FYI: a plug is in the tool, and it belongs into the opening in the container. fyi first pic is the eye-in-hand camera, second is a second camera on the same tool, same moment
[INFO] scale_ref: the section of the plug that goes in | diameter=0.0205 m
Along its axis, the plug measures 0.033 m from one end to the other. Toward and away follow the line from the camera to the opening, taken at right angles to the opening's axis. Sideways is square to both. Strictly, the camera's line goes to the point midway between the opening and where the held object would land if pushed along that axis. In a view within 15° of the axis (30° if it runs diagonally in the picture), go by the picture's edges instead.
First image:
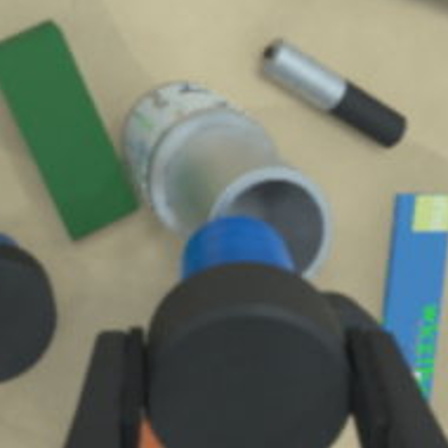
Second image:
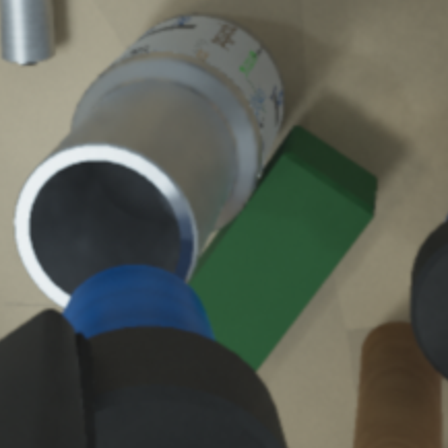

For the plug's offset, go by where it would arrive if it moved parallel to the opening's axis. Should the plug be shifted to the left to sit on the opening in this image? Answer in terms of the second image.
Yes
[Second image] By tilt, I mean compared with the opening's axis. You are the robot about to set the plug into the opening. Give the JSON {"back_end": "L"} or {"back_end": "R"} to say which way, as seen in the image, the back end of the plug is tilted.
{"back_end": "R"}
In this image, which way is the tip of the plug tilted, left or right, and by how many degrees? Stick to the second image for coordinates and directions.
Left, 17 degrees
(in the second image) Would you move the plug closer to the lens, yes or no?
Yes
